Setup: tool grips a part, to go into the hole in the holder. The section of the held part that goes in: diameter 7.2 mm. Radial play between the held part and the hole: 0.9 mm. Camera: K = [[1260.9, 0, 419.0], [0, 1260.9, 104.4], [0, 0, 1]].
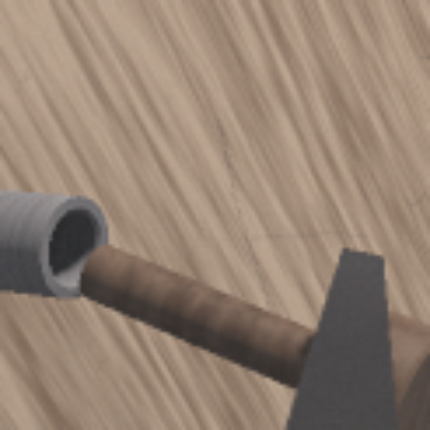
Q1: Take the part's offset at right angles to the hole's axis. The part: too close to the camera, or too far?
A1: Too far
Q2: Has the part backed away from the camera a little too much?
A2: Yes
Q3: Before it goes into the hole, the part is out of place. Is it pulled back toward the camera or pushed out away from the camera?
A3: Pushed out
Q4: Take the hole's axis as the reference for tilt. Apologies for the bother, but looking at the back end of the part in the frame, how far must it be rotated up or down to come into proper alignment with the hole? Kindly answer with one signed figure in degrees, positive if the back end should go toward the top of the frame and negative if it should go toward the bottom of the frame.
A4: +14°
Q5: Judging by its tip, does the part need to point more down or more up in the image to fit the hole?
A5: down
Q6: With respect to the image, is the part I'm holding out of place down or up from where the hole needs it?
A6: down
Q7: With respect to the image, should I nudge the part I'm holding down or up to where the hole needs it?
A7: up
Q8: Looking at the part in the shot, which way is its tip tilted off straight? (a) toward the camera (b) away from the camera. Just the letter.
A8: a
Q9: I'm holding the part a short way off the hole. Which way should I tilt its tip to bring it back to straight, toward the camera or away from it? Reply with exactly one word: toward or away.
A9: away
